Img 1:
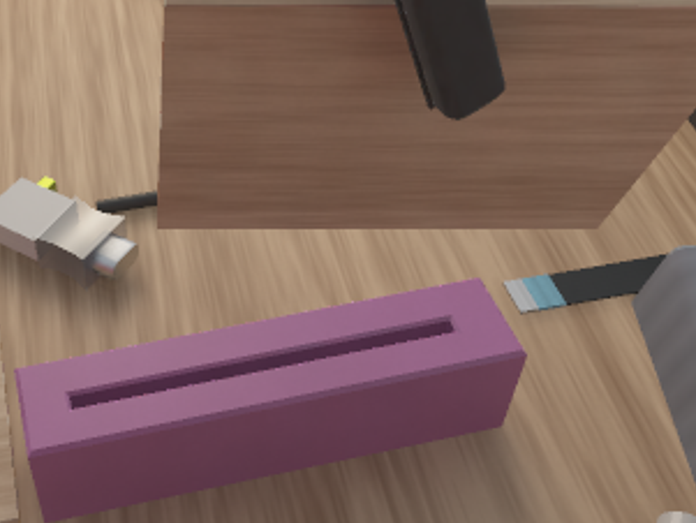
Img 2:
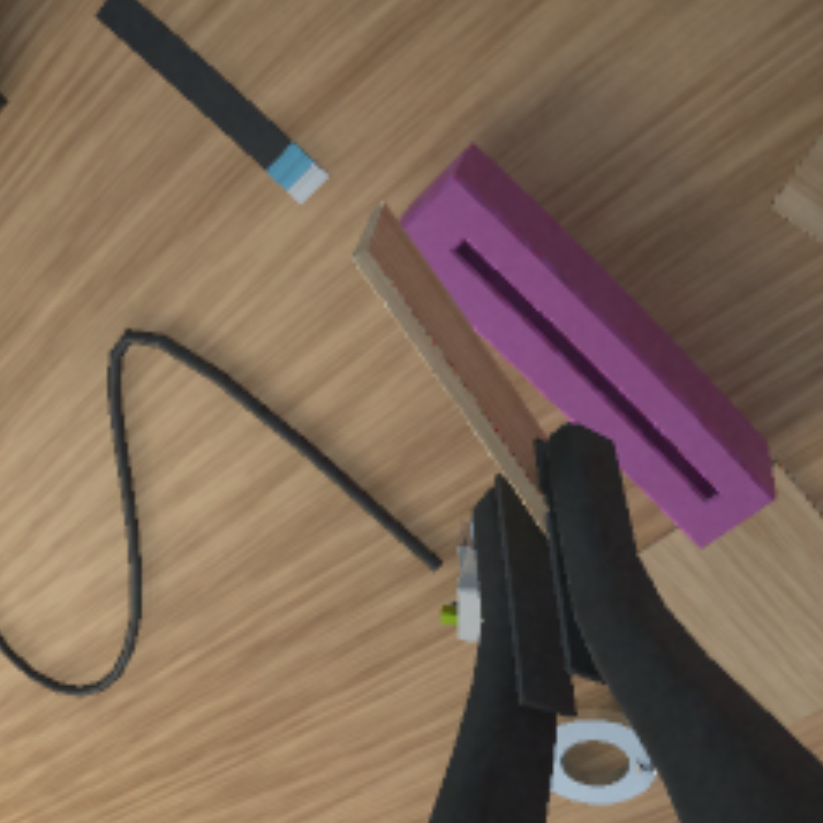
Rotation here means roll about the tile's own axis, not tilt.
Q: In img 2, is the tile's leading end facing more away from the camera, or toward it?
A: away

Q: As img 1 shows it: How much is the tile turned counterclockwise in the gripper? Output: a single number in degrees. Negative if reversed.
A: -17.7

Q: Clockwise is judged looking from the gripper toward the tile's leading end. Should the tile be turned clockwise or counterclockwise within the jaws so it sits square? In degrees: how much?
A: 17.7 degrees counterclockwise
